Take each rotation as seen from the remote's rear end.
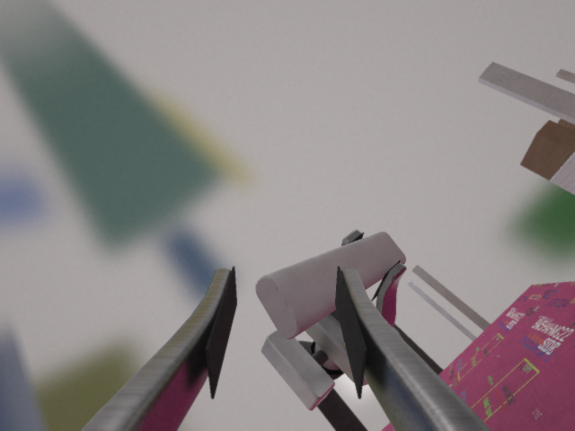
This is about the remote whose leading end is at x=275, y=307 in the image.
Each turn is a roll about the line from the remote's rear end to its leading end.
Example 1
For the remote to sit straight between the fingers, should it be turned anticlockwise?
No
